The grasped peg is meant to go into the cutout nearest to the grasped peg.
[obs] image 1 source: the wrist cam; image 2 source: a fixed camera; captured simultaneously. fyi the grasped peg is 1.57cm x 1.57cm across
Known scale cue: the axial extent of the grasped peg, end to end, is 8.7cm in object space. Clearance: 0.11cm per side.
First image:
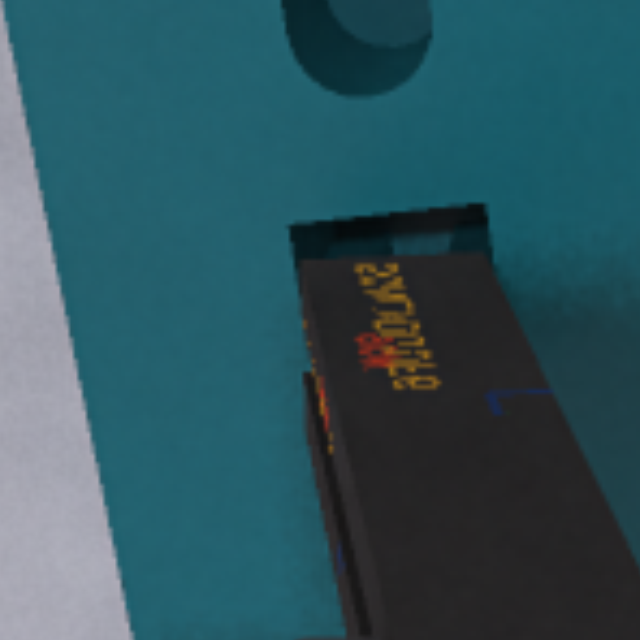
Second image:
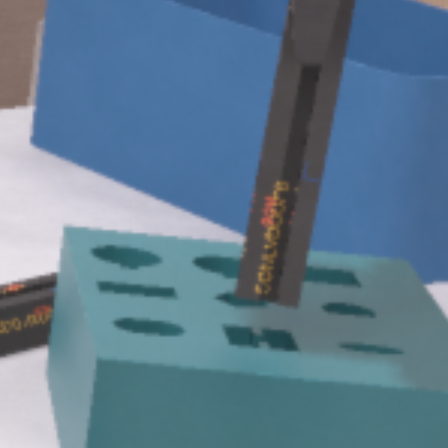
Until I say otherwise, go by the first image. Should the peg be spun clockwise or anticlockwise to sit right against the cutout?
anticlockwise

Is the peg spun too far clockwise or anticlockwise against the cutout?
clockwise

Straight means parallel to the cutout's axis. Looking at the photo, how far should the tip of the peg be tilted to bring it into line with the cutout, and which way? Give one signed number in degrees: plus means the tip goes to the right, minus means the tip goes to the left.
12.6°

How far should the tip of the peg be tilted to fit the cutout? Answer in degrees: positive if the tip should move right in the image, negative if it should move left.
+12.6°

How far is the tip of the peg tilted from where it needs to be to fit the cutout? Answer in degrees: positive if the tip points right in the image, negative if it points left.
-12.6°
